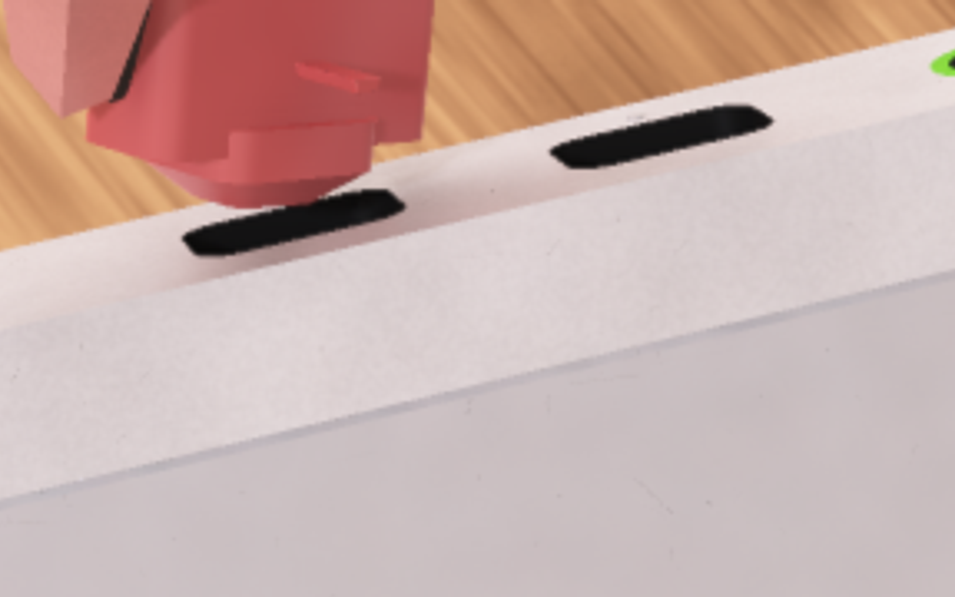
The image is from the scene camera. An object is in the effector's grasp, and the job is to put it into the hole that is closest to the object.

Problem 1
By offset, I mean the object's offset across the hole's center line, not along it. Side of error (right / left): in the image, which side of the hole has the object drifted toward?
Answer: Left
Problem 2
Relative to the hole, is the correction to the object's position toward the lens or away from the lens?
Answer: Away from the lens
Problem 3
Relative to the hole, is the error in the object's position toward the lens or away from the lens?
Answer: Toward the lens
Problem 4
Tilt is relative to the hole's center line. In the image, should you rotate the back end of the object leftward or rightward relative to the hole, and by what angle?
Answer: Leftward, 16°
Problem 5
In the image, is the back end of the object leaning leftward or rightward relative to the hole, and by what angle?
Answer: Rightward, 16°
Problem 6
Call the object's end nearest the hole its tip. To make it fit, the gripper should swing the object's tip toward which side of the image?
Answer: Right
